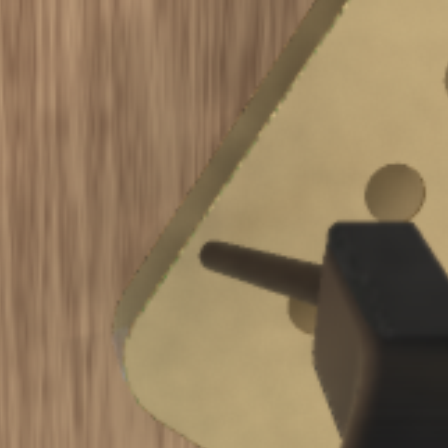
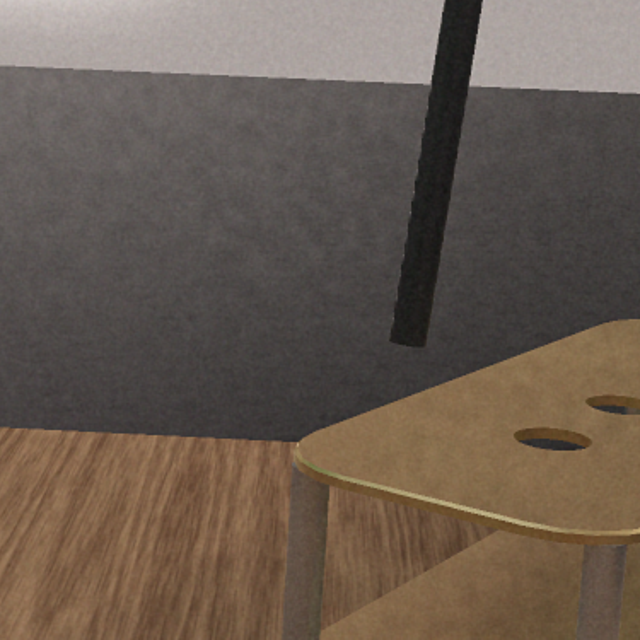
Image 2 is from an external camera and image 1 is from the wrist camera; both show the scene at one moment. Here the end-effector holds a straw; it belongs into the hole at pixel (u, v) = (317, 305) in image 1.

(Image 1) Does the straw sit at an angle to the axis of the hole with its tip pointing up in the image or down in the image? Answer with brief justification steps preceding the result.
Tip at [214, 255]
50 mm back along its center line: [301, 280]
If it were straight, that would be at [265, 309]
The difference has a component of 28.3 px up in the image
At about 7.41 px/mm, that's 28.3 / 7.41 = 3.8 mm
Its tail end leans asin(3.8 / 50) = 4° that way, so its tip points down in the image
Final answer: down

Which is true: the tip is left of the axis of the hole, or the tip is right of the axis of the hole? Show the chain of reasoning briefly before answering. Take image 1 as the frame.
Tip at [214, 255], hole at [317, 305]
Gap along the axis ≈ 9.7 mm
Pushed straight in, it lands at [207, 247]
Its miss has a component of 112.6 px left
Scale that way ≈ 5.59 px/mm
Offset = 112.6 / 5.59 = 20.1 mm
Final answer: left

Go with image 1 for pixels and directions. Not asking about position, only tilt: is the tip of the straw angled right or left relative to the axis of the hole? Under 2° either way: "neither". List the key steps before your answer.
Tip at [214, 255]
50 mm back along its center line: [301, 280]
If it were straight, that would be at [265, 309]
The difference has a component of 35.5 px right
At about 7.51 px/mm, that's 35.5 / 7.51 = 4.7 mm
Its tail end leans asin(4.7 / 50) = 5° that way, so its tip points left
Final answer: left

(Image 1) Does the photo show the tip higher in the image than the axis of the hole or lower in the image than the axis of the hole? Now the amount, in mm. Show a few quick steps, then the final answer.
Tip at [214, 255], hole at [317, 305]
Gap along the axis ≈ 9.7 mm
Pushed straight in, it lands at [207, 247]
Its miss has a component of 58.1 px up in the image
Scale that way ≈ 5.54 px/mm
Offset = 58.1 / 5.54 = 10.5 mm
Final answer: higher, 10.5 mm

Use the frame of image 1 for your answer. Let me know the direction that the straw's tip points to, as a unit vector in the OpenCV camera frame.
[-0.10, -0.13, 0.99]

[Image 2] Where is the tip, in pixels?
[407, 343]

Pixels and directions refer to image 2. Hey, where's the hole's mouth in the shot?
[552, 438]

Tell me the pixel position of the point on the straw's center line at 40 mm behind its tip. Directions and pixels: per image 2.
[453, 61]

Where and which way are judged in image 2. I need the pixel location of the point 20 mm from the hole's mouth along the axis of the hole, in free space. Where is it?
[565, 295]

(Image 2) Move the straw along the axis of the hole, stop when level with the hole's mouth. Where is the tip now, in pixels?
[403, 409]
